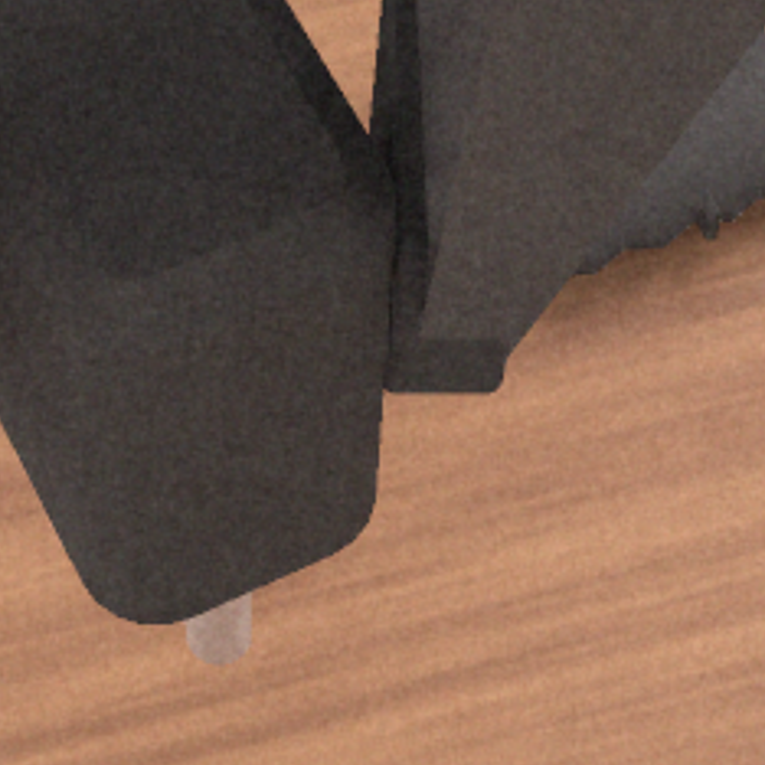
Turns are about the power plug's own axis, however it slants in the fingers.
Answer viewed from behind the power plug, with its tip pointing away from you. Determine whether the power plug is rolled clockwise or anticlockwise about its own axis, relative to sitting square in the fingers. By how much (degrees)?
Anticlockwise, 25°
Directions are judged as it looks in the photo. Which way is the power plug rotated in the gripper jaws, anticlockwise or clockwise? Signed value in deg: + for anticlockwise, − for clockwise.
+25
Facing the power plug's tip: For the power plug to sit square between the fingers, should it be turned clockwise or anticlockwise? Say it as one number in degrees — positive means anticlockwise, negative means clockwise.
+25
